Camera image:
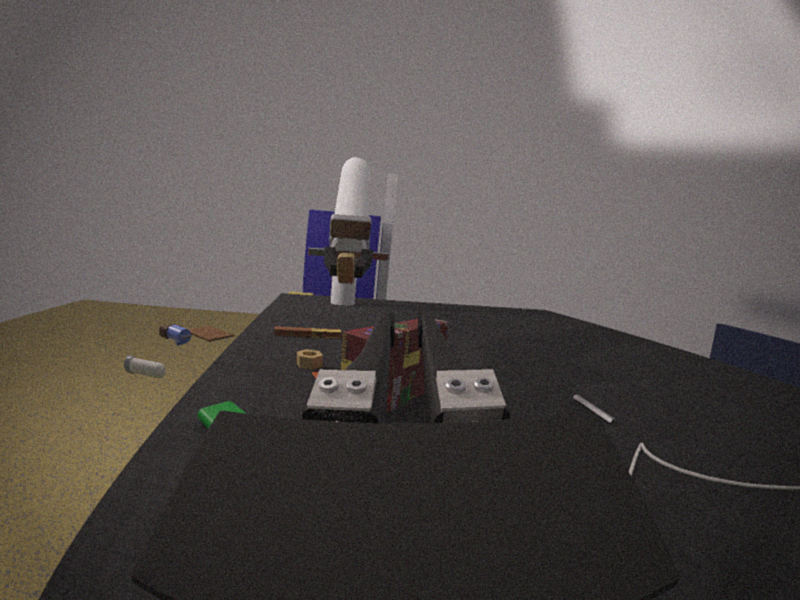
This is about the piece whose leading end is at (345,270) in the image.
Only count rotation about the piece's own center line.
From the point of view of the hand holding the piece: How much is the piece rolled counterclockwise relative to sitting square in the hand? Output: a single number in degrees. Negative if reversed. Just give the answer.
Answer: -5
